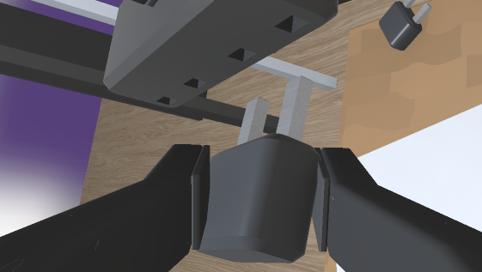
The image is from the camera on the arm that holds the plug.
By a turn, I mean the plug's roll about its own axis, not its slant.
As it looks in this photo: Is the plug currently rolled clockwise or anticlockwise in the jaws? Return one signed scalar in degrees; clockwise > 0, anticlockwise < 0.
30
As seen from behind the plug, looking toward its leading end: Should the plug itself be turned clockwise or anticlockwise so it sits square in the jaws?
anticlockwise
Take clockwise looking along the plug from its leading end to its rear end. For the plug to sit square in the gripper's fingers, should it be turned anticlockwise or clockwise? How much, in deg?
30° clockwise
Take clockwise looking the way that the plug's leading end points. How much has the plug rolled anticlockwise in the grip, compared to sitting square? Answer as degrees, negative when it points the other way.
-30
